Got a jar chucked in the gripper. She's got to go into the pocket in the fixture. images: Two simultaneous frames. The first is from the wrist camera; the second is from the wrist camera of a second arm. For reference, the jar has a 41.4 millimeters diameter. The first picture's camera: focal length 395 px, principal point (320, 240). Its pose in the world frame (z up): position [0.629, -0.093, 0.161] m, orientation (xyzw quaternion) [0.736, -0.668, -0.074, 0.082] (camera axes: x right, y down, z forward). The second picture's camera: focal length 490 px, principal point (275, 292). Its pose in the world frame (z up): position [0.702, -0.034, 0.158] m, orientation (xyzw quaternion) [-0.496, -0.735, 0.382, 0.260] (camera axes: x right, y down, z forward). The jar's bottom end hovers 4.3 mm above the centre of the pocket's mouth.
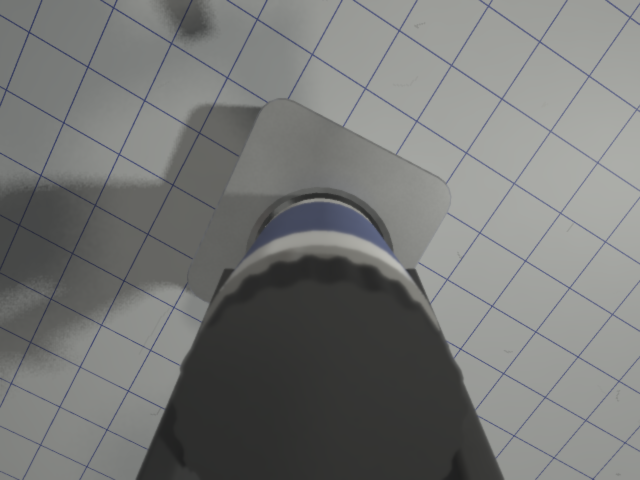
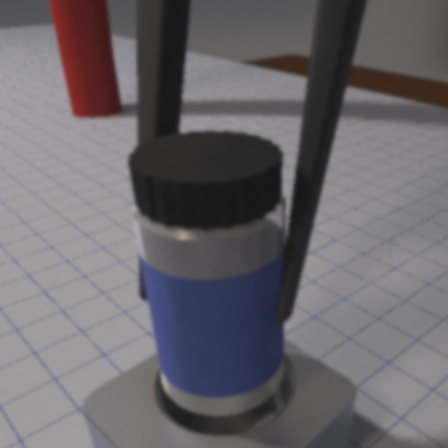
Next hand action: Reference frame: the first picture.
It's lined up and straight, so slide it straight in.
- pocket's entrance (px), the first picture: (319, 261)
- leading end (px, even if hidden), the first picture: (320, 261)
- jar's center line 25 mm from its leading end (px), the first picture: (320, 287)
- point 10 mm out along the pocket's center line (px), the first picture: (319, 270)
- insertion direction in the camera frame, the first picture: [0.00, -0.22, 0.98]
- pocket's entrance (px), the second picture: (226, 379)
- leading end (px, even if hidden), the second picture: (223, 373)
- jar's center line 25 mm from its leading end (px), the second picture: (219, 316)
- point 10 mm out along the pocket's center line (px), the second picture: (224, 358)
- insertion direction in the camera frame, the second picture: [0.00, 0.82, 0.57]
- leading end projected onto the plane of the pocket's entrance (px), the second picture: (224, 382)
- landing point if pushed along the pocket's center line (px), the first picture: (320, 257)
